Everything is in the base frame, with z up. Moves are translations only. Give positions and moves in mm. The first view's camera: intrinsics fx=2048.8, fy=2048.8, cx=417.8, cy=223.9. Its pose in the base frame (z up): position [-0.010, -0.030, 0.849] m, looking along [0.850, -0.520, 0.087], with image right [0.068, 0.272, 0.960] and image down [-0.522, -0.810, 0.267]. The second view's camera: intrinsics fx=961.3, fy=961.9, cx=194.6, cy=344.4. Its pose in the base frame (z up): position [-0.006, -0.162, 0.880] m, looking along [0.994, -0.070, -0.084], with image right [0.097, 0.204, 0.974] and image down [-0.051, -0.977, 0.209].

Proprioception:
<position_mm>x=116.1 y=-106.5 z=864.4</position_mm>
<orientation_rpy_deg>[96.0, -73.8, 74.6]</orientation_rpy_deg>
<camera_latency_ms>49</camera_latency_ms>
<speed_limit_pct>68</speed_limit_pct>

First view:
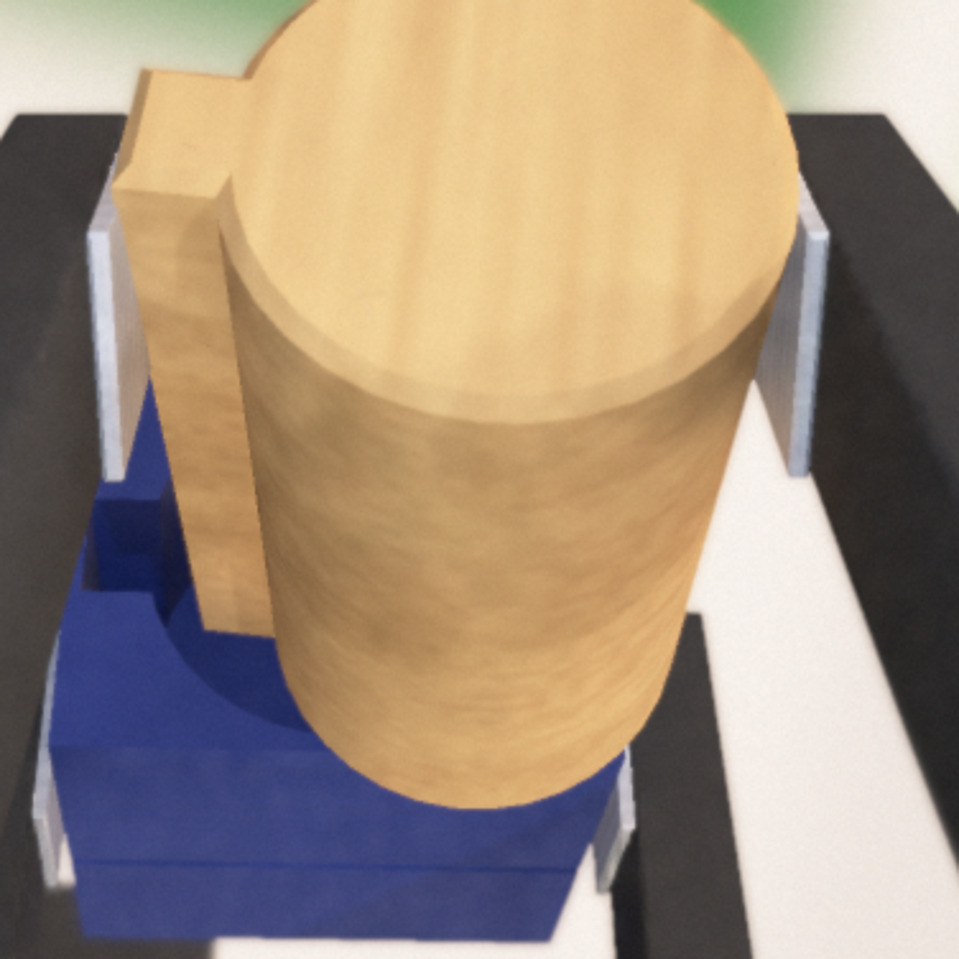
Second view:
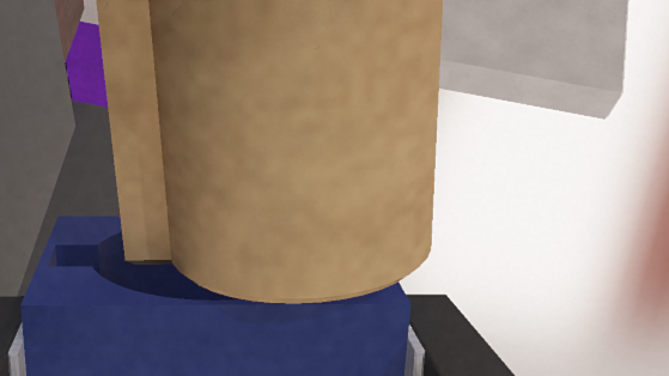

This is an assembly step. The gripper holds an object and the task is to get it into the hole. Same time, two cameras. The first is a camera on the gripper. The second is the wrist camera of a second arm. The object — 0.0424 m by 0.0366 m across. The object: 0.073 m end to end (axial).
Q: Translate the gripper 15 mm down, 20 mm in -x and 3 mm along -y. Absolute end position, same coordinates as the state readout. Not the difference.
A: x=96.1 y=-109.5 z=849.4
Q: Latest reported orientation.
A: [96.0, -73.8, 74.6]
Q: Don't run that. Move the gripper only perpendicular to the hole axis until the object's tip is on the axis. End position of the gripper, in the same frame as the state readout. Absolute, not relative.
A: x=122.1 y=-106.3 z=851.3
